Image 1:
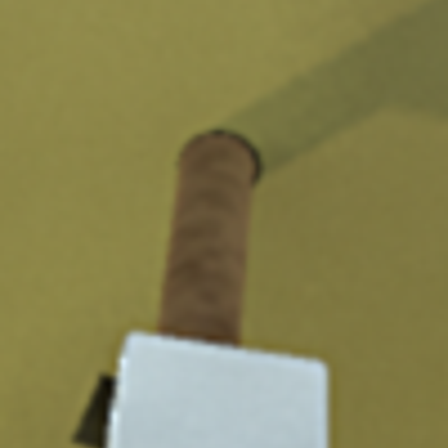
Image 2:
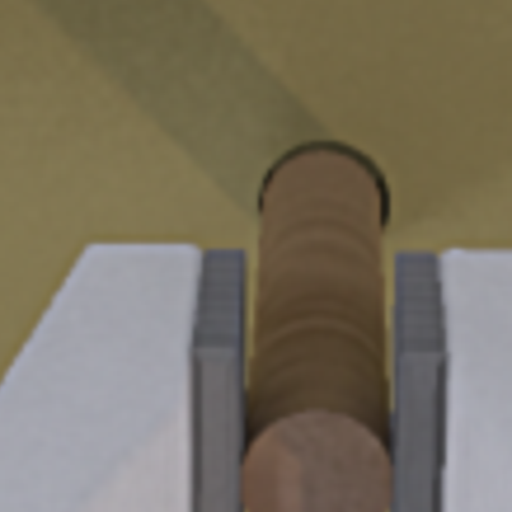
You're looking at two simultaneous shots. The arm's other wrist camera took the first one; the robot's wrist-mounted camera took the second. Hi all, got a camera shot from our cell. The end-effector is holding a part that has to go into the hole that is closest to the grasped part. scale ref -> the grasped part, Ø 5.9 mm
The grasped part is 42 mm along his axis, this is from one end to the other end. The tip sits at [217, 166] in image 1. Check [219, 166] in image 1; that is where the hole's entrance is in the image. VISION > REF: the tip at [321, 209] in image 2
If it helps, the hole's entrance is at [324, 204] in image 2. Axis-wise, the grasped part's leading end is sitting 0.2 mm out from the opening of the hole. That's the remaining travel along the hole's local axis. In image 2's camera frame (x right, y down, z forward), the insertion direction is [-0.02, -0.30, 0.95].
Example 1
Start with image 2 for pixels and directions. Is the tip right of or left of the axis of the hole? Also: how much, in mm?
0 mm
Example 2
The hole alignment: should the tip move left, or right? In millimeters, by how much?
0 mm
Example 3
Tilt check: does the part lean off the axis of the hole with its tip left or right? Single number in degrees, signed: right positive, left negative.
0
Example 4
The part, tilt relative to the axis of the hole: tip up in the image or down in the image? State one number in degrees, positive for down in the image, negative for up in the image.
0
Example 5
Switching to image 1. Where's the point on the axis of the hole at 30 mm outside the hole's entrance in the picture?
[190, 409]
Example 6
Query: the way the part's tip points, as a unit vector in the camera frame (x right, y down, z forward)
[0.00, -0.39, 0.92]
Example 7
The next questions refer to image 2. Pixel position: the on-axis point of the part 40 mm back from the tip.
[317, 464]
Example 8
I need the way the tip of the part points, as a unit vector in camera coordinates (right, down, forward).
[-0.03, -0.29, 0.96]
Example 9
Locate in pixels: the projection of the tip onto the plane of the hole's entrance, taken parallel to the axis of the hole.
[321, 208]
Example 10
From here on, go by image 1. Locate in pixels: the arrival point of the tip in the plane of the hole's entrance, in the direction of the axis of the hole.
[217, 164]
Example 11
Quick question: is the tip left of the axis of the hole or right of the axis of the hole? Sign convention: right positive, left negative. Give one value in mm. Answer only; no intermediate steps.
0
